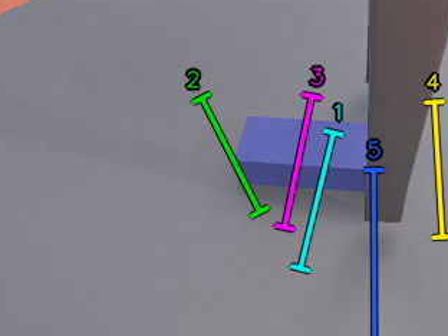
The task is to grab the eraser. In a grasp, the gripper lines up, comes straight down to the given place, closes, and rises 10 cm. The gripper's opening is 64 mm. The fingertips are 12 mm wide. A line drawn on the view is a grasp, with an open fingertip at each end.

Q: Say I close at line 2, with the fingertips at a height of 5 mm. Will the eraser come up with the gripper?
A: No
